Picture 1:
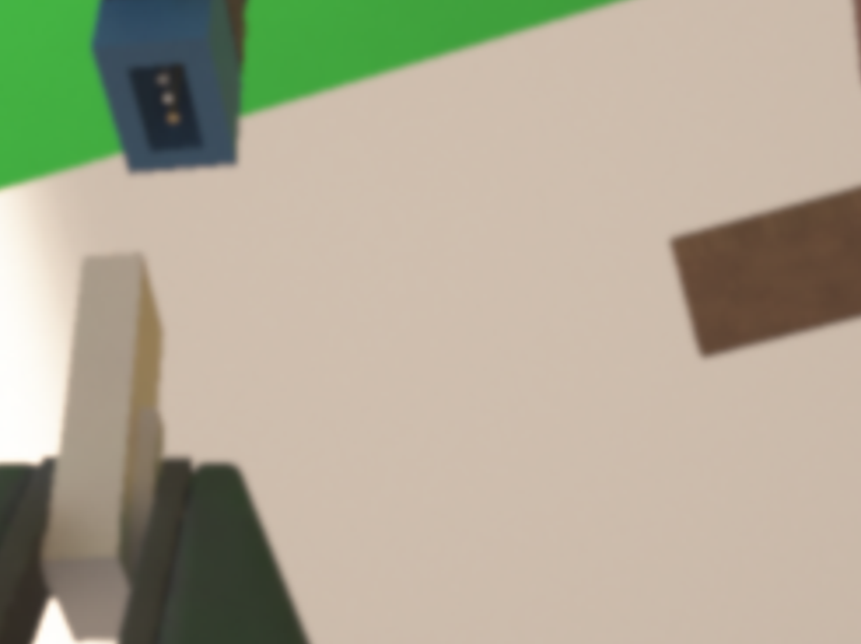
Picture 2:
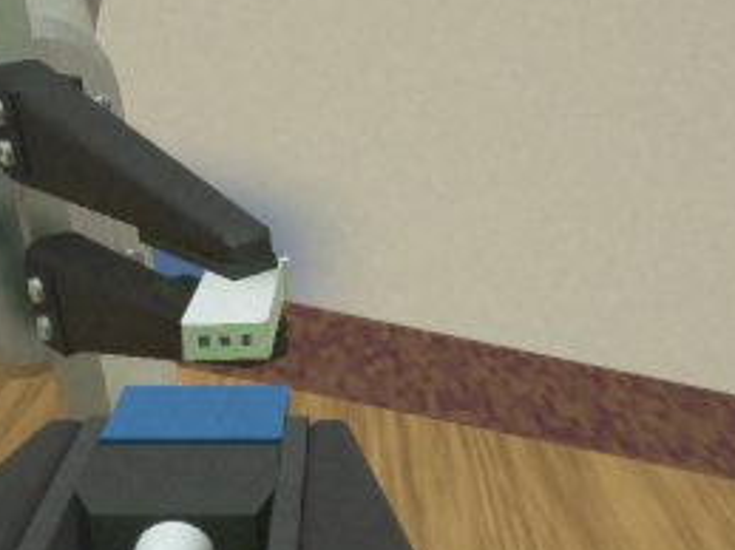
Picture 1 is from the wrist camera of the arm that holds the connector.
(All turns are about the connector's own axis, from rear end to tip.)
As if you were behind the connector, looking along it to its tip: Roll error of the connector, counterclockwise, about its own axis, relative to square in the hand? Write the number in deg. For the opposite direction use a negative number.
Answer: 5.6
